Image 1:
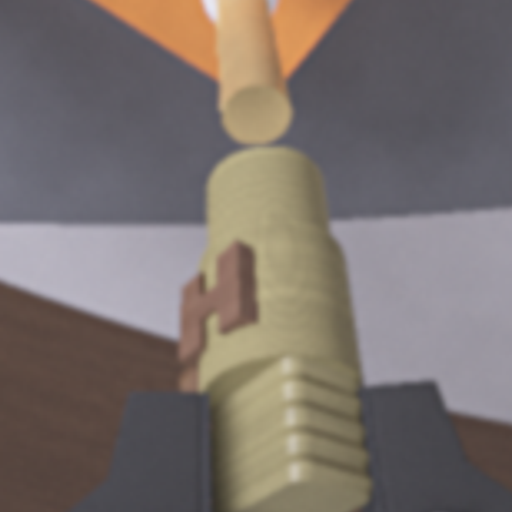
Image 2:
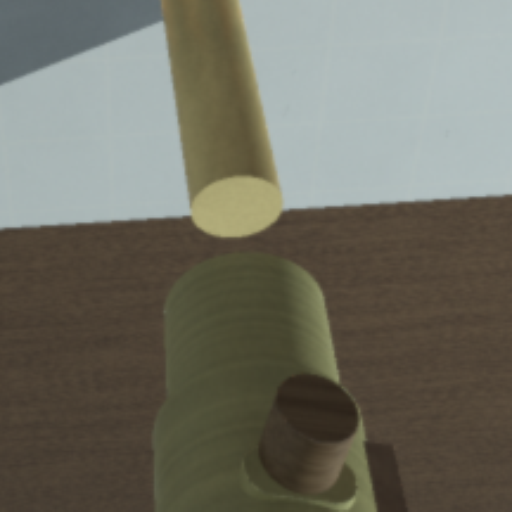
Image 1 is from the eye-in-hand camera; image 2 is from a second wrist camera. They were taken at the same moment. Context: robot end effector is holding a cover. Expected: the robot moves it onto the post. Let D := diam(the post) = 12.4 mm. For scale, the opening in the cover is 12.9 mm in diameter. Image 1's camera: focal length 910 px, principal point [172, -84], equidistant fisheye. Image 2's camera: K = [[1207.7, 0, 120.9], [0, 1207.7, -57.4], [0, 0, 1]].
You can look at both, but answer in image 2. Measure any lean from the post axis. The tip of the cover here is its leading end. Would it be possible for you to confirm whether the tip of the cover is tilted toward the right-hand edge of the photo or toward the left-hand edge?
It is tilted toward the right-hand edge.
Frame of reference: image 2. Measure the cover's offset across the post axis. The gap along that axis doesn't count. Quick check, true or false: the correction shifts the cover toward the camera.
False
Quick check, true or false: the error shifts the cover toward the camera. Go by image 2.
True
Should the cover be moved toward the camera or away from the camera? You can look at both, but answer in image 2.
away from the camera
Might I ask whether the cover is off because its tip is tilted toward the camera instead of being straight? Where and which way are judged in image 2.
No
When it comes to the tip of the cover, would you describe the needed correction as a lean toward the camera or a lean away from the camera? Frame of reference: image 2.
Toward
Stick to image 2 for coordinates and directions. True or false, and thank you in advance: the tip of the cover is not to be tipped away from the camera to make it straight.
True
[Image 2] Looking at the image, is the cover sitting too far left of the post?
Yes
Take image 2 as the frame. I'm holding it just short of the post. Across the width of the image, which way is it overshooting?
To the left.
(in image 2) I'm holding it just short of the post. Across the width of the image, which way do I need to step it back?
To the right.
